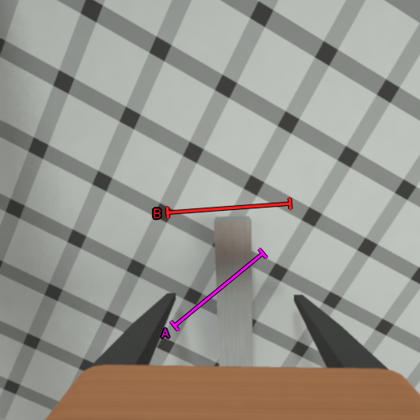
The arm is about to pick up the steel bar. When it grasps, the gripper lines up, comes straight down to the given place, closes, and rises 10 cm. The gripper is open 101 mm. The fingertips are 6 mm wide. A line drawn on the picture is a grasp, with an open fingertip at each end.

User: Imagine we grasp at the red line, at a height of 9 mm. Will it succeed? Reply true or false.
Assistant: false
